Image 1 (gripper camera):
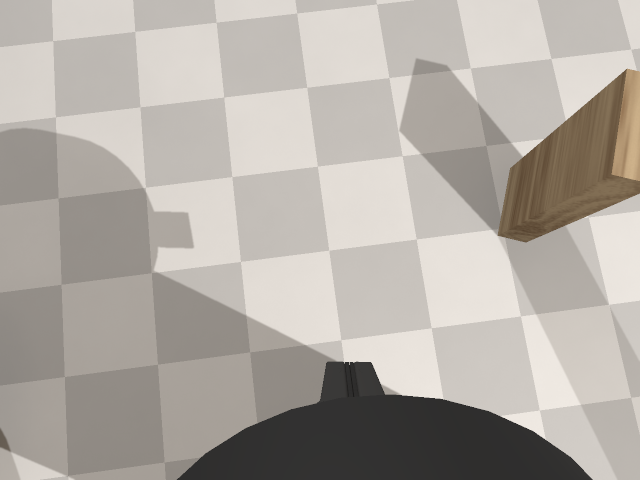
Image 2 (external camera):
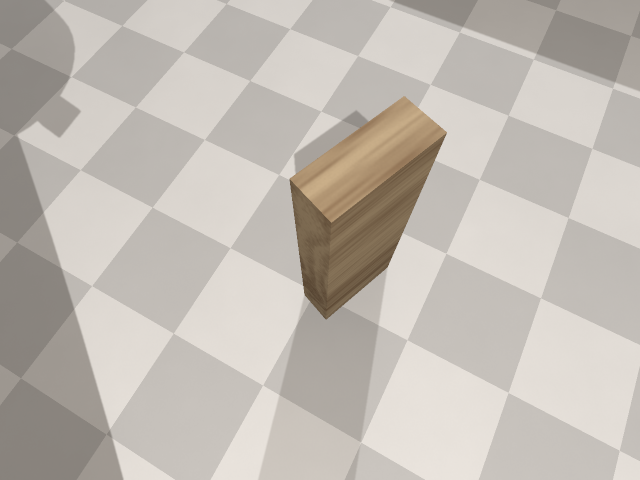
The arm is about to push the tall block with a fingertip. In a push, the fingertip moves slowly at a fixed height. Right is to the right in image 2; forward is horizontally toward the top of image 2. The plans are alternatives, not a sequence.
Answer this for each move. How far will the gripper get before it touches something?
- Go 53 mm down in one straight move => All the way
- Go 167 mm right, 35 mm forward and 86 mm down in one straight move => About 141 mm
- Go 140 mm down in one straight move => All the way
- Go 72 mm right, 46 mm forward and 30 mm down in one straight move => All the way
